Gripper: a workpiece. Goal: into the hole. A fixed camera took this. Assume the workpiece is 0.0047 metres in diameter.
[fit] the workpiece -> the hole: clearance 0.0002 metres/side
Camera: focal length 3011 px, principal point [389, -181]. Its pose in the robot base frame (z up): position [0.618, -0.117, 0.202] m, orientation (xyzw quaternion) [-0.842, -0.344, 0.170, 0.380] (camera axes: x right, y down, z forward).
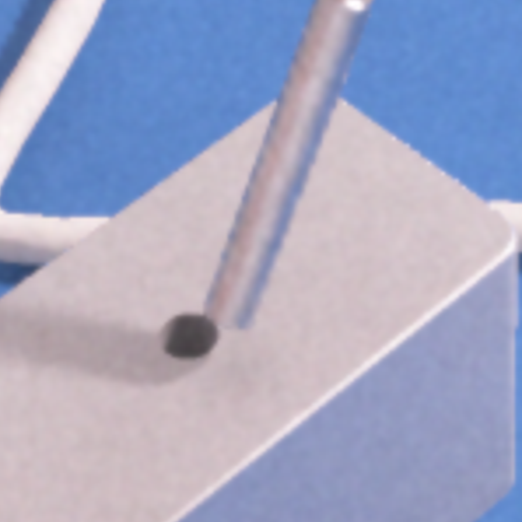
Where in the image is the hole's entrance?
[188, 336]

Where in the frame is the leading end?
[226, 321]

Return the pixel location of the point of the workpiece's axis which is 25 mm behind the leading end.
[328, 44]

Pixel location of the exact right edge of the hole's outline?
[218, 332]

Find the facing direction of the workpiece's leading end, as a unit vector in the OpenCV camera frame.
[-0.34, 0.93, 0.15]

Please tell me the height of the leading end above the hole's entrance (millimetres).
3.6 mm

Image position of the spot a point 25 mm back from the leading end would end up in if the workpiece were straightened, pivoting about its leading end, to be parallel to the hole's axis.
[207, 111]

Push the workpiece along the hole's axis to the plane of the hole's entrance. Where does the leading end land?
[229, 349]

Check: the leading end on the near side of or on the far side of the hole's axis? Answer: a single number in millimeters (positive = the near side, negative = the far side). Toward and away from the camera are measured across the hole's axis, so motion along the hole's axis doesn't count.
2.0

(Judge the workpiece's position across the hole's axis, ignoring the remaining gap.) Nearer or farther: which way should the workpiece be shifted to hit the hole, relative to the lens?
Farther

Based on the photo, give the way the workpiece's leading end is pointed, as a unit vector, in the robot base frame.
[0.10, -0.60, -0.79]

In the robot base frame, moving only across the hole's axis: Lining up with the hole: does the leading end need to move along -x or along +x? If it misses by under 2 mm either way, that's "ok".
-x

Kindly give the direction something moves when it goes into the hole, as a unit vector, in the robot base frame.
[0.00, 0.00, -1.00]

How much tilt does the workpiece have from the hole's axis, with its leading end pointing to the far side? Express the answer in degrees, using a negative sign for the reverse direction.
-29.2

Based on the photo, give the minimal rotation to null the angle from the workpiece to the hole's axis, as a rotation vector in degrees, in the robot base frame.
[37, 6, 0]

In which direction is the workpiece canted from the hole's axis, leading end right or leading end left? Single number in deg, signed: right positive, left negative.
-24.6

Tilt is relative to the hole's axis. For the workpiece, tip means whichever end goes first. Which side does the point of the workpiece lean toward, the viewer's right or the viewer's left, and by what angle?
The viewer's left, 24.6°
